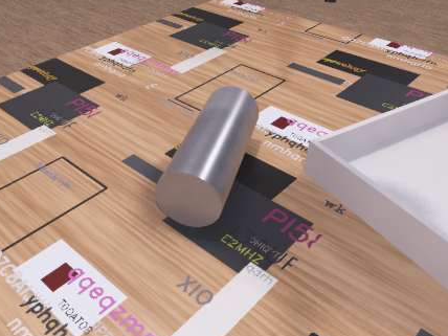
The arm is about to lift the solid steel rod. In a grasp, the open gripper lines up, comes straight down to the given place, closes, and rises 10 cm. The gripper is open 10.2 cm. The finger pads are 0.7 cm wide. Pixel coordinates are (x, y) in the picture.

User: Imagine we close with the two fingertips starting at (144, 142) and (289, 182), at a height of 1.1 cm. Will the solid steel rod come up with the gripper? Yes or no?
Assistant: Yes
